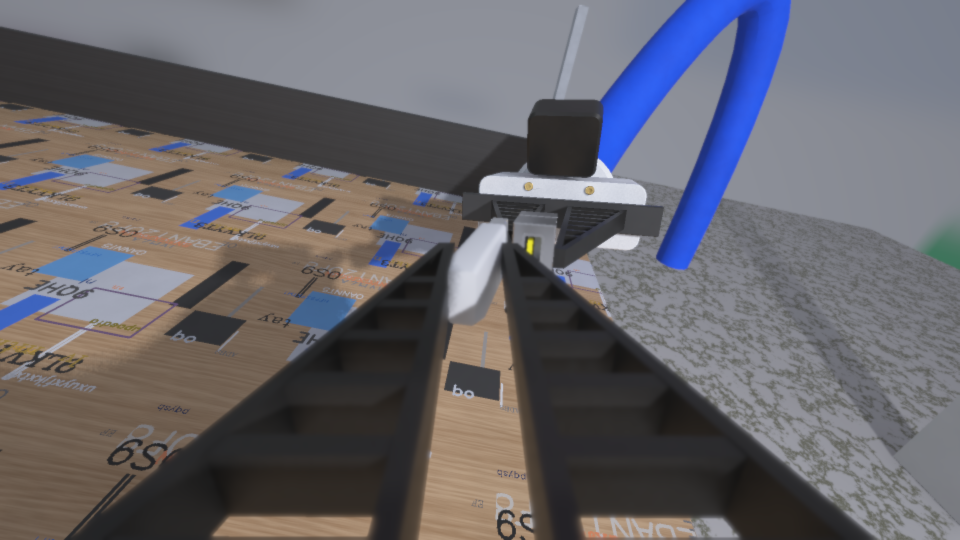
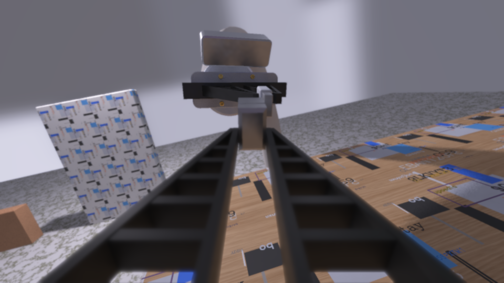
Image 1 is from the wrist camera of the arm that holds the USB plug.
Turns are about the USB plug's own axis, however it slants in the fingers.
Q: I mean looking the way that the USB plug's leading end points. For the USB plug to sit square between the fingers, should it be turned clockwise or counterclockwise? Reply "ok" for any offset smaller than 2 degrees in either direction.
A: ok
